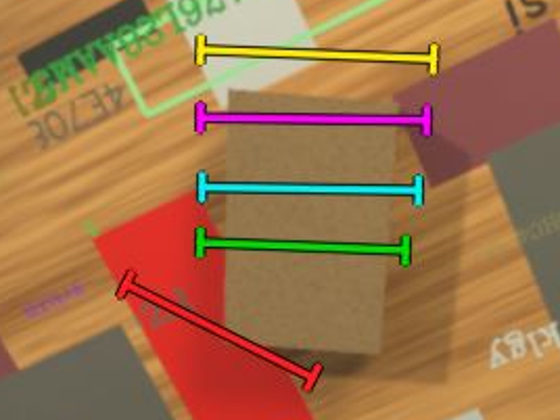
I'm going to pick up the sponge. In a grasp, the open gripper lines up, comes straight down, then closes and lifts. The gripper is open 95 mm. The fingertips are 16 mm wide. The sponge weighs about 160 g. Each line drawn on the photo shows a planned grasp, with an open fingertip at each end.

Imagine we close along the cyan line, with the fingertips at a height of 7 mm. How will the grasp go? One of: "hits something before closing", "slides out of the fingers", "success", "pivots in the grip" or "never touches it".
success
